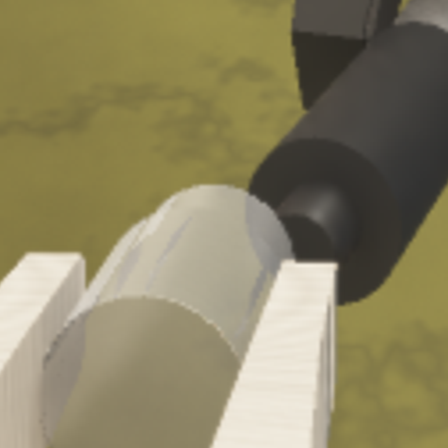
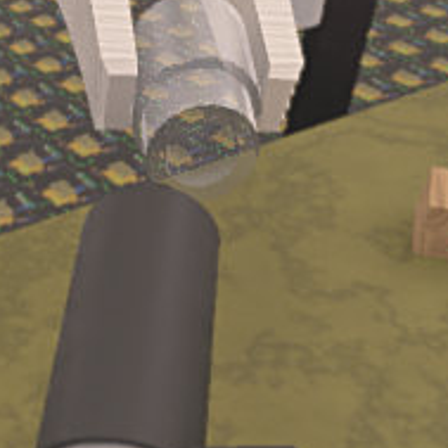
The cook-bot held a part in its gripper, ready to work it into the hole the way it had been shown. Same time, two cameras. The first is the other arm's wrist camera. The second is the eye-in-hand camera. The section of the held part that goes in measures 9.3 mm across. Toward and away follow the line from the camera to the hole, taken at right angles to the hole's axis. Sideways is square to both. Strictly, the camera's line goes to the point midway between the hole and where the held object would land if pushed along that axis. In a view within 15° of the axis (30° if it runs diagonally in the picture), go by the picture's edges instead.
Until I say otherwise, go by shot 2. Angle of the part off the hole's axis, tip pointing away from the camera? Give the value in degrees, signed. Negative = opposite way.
3
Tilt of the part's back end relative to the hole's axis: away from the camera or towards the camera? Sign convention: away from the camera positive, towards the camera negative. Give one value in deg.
-3
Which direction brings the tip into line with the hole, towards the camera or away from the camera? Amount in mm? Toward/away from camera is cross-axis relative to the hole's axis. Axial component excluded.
towards, 0.4 mm
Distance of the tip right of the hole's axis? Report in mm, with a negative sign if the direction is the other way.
-7.3
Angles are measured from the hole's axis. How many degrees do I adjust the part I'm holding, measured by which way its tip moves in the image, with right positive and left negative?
-9°
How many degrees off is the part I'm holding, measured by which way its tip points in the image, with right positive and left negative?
9°
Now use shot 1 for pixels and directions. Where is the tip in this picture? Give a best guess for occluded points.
(298, 252)
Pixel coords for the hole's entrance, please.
(216, 263)
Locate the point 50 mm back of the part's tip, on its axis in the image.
(436, 71)
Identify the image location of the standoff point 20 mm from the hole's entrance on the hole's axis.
(262, 174)
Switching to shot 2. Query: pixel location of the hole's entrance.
(201, 156)
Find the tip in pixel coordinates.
(155, 206)
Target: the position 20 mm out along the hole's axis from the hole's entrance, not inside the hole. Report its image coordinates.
(217, 262)
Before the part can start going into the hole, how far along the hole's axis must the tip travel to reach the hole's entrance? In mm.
7.8 mm
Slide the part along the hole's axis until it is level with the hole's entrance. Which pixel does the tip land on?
(151, 168)
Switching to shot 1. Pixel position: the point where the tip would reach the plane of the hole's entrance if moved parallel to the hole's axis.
(282, 291)
